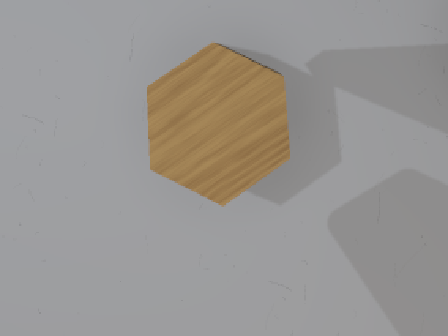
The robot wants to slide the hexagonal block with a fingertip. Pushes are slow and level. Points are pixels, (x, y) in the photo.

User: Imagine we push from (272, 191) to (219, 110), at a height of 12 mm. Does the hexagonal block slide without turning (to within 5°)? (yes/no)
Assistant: yes
